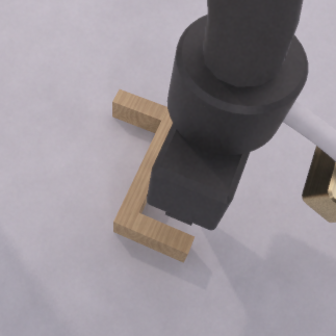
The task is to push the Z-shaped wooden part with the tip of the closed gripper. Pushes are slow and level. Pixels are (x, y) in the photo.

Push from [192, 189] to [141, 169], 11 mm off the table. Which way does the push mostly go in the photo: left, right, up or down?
left

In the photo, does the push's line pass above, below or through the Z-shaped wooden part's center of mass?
Through it

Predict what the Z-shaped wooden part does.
It slides along with almost no turn.
